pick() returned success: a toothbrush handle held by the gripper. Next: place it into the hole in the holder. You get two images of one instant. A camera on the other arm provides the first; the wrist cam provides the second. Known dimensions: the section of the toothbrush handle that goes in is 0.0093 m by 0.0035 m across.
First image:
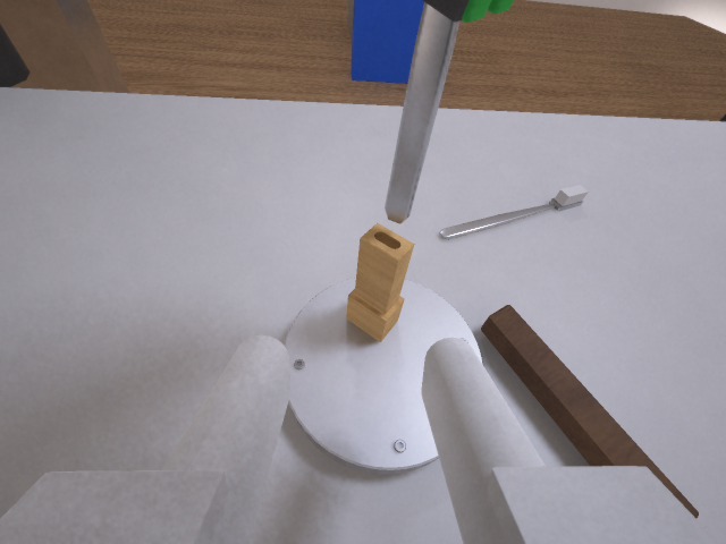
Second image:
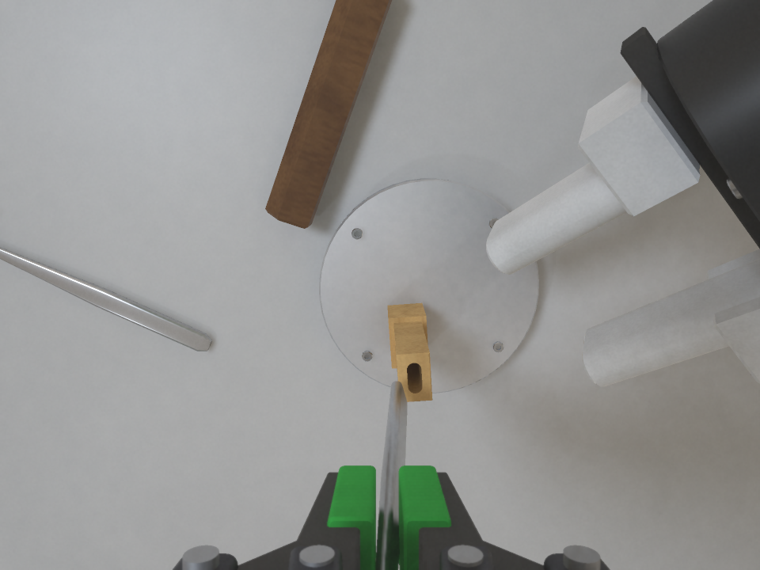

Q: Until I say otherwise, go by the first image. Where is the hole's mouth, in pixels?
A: x=387, y=240
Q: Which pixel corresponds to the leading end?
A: x=395, y=220
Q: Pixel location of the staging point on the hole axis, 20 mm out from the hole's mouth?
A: x=396, y=195
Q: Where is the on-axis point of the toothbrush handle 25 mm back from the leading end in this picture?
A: x=410, y=154
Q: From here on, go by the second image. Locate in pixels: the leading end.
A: x=399, y=389
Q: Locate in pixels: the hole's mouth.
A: x=414, y=378
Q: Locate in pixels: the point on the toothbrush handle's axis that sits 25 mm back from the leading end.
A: x=396, y=428
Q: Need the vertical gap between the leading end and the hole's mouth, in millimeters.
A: 5.4
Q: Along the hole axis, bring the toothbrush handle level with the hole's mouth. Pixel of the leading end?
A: x=399, y=382
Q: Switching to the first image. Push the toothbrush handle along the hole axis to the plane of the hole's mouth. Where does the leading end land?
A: x=392, y=231
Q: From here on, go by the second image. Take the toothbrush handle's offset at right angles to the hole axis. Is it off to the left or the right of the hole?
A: left
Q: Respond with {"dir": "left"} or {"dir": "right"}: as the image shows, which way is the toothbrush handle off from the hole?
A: {"dir": "left"}
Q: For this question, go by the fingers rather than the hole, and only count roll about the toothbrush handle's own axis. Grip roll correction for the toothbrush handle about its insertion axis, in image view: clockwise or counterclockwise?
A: clockwise
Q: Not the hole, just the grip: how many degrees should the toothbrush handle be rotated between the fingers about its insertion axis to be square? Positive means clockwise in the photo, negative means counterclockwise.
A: 16°
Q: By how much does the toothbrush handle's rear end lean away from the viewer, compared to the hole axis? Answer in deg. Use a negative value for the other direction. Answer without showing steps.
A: 1
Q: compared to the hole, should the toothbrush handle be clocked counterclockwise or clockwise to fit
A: clockwise
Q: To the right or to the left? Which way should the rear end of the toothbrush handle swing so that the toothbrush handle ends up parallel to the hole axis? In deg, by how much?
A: 4 deg right
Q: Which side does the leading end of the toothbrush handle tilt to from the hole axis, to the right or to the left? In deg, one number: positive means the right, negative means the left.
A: 4
